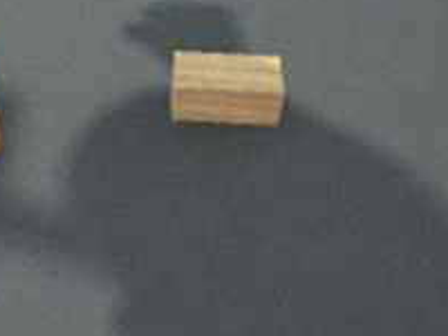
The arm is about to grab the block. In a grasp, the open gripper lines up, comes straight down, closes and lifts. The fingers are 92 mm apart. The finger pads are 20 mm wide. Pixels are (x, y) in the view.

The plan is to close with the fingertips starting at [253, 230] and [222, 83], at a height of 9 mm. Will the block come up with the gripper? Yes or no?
No
